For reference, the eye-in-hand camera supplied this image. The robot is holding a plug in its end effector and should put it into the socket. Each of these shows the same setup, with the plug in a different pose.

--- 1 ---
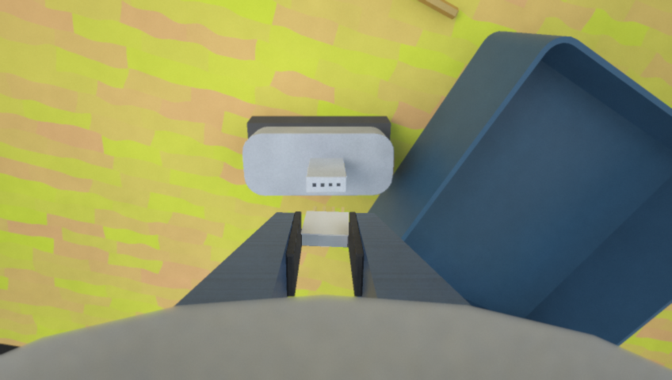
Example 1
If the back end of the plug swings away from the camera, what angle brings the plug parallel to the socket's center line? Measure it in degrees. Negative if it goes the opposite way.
-4
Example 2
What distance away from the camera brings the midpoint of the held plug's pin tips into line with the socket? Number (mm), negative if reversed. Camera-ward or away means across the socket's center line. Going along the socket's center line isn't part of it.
-1.7
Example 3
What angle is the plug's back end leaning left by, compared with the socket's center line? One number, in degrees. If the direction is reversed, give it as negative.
4
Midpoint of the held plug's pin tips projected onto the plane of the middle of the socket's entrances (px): [328, 188]
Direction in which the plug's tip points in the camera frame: [0.04, -0.39, 0.92]

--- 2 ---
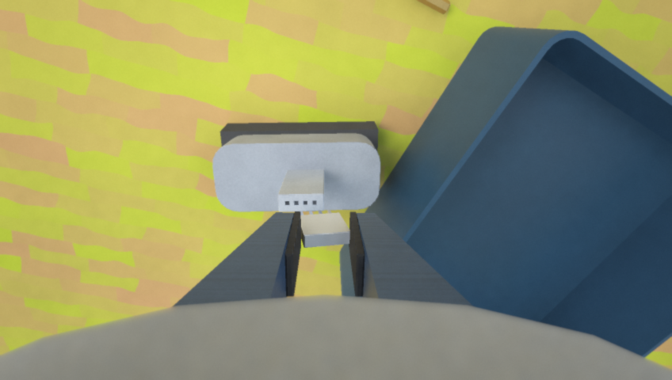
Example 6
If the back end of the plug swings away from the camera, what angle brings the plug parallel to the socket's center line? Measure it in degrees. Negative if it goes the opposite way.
2
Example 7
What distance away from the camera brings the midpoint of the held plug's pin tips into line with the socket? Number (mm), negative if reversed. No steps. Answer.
-1.2
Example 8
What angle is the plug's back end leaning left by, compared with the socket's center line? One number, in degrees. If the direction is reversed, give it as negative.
-11
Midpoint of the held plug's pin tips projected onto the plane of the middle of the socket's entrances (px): [315, 207]
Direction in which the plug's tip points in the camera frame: [-0.22, -0.31, 0.93]

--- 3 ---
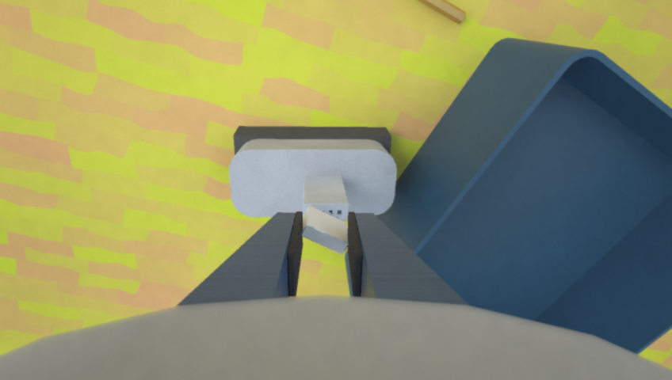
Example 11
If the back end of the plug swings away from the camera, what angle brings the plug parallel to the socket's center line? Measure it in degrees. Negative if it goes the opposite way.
1
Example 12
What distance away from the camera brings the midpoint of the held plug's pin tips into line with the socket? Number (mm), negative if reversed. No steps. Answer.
1.8
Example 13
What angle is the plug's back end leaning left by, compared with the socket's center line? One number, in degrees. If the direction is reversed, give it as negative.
2
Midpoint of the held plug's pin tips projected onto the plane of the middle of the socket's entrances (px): [324, 208]
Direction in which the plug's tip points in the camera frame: [-0.02, -0.32, 0.95]

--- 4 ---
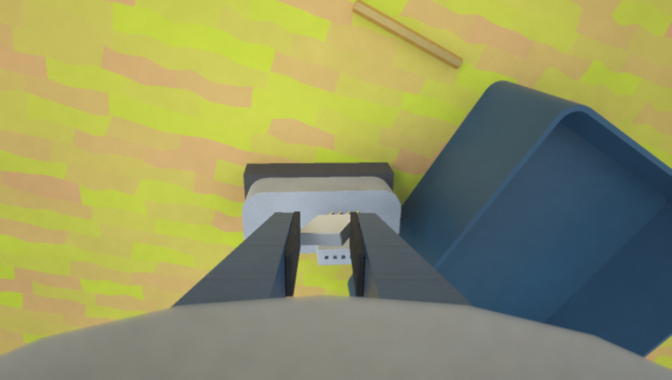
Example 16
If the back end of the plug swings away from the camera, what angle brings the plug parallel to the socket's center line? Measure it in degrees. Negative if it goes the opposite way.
8
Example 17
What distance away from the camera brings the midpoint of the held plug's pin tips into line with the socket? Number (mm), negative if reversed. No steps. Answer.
21.6
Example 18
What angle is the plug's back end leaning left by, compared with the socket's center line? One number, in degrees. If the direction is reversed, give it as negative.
27
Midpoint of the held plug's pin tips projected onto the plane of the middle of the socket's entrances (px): [343, 206]
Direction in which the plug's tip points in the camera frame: [0.37, -0.29, 0.88]

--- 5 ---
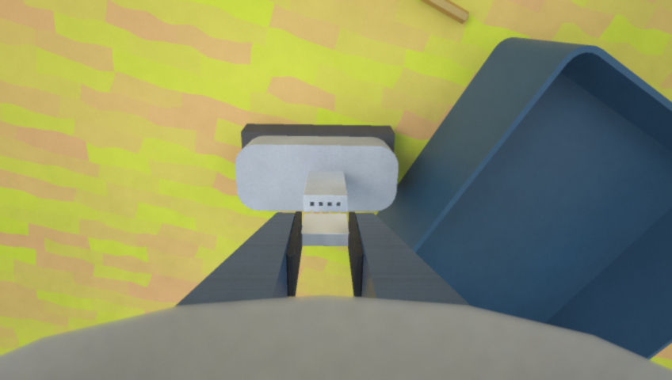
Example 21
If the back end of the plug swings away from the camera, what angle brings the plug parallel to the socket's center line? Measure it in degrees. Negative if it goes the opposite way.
0
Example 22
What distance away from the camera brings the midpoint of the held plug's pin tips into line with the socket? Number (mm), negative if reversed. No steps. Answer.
0.0
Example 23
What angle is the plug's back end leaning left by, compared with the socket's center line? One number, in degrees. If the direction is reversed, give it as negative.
0
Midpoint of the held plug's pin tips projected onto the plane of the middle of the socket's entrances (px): [325, 204]
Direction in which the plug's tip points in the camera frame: [-0.02, -0.32, 0.95]

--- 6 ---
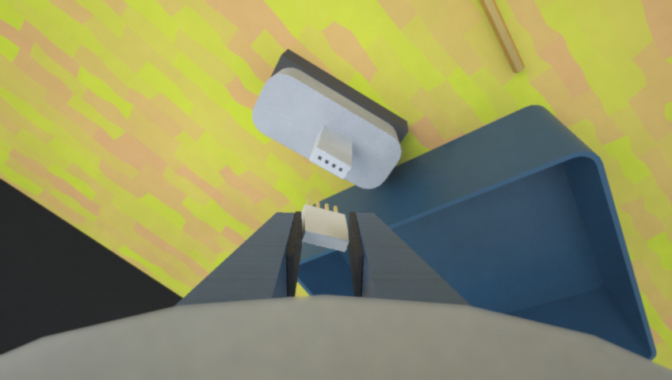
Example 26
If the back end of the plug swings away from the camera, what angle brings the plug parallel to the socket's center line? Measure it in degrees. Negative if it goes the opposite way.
-1
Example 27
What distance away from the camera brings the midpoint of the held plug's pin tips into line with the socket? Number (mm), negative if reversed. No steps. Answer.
-5.4
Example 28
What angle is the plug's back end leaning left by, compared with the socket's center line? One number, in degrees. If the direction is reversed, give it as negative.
-8
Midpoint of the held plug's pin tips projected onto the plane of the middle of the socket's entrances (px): [327, 174]
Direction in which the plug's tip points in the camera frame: [-0.08, -0.47, 0.88]

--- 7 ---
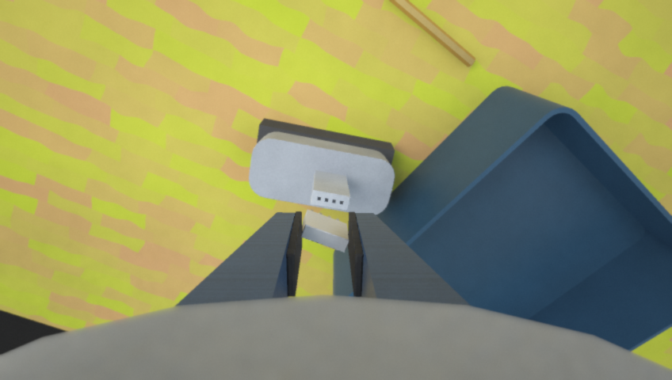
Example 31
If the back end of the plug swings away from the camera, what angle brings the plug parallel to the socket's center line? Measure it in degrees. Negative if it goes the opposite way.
4
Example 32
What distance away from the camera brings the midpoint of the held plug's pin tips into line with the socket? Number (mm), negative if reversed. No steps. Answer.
4.5
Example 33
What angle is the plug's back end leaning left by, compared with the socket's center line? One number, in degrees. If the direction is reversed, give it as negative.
-1
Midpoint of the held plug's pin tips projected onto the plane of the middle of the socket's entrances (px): [324, 191]
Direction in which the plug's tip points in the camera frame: [-0.04, -0.23, 0.97]

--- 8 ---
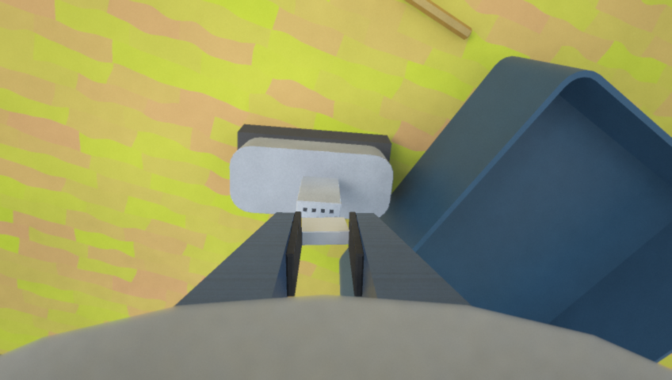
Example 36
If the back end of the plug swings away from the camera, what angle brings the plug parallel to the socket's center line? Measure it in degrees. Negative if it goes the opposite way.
7
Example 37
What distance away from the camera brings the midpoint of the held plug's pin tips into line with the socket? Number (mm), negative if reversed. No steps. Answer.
-0.1
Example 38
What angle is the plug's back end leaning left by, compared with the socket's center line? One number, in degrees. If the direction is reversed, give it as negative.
-3
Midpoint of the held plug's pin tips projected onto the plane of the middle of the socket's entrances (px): [322, 211]
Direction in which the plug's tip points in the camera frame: [-0.08, -0.19, 0.98]
